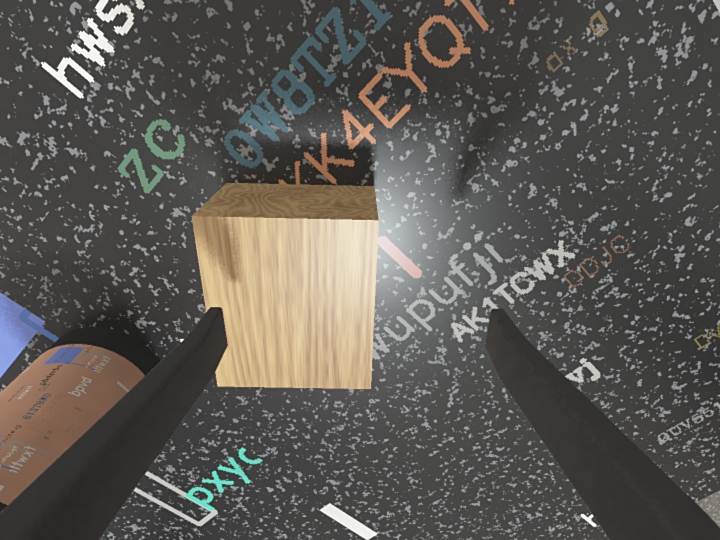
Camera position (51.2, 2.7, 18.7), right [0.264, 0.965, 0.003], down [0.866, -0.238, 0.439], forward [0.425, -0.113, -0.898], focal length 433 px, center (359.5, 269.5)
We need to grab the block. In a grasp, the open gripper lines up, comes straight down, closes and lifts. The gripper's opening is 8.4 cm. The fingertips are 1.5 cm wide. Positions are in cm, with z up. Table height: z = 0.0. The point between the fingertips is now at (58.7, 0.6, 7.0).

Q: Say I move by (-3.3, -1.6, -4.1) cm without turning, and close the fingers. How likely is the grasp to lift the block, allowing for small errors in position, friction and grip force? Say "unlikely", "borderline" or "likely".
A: likely

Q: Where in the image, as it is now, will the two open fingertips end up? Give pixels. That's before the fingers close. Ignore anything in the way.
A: (181, 204) and (405, 206)

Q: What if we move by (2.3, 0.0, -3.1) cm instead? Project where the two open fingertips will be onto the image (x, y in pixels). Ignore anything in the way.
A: (269, 331) and (475, 332)
